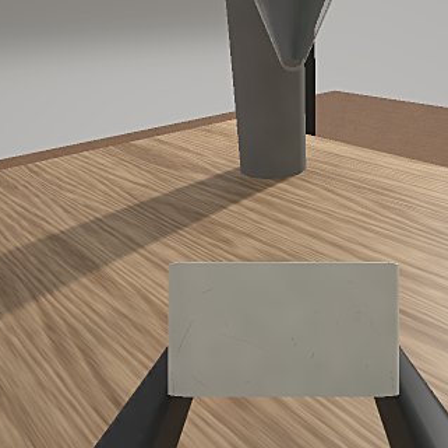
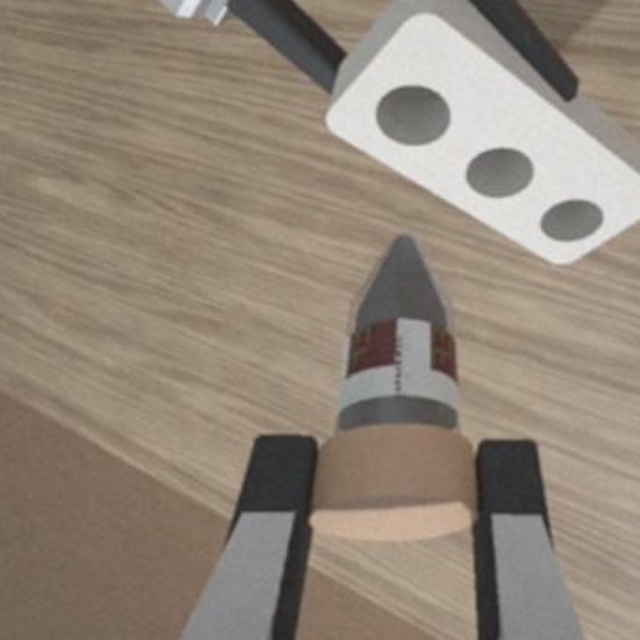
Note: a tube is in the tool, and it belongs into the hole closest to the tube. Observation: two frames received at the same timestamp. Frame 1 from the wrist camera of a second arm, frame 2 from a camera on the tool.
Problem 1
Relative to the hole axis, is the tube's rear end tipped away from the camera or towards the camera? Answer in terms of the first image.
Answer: away
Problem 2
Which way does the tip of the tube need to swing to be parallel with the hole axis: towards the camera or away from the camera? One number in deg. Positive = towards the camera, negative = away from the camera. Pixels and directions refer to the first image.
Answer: -2
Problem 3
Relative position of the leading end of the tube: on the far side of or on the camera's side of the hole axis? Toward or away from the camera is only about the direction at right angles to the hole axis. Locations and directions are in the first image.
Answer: camera's side
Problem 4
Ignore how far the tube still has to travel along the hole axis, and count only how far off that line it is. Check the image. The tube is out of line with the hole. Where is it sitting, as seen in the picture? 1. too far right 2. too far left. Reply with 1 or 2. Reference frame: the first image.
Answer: 2
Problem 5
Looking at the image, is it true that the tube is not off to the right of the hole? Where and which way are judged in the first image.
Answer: Yes
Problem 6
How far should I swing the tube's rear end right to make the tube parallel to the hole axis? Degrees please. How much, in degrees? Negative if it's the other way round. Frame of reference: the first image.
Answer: -1
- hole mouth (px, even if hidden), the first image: [301, 273]
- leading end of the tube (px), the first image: [292, 65]
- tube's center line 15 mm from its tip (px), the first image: [293, 4]
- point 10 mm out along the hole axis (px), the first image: [301, 232]
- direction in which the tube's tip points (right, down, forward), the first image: [-0.01, 1.00, -0.04]
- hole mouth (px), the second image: [413, 116]
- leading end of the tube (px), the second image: [404, 238]
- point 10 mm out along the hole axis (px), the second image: [412, 137]
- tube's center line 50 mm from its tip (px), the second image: [395, 495]
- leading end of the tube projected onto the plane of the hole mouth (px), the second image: [413, 108]
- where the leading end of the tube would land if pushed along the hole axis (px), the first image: [292, 272]
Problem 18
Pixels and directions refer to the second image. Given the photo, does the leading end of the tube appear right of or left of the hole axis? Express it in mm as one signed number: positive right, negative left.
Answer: -0.2
